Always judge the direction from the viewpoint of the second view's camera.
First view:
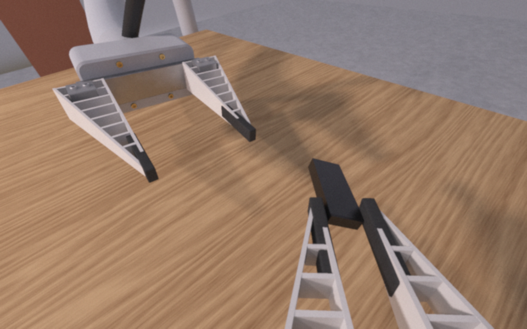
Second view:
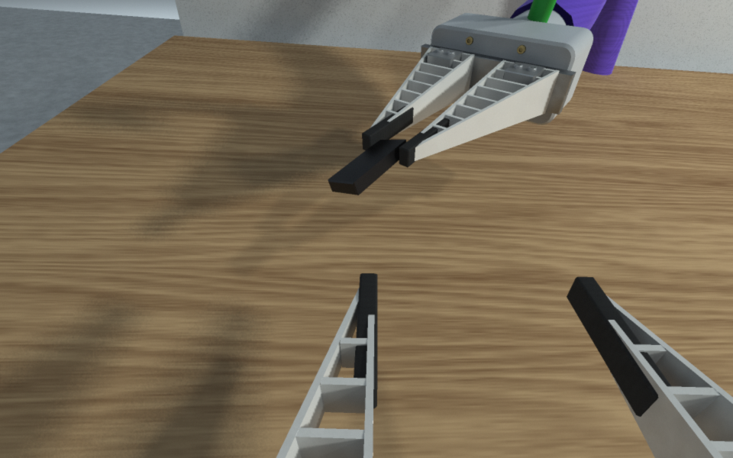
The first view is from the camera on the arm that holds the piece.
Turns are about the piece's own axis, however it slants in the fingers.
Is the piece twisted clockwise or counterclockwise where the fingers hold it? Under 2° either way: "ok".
counterclockwise
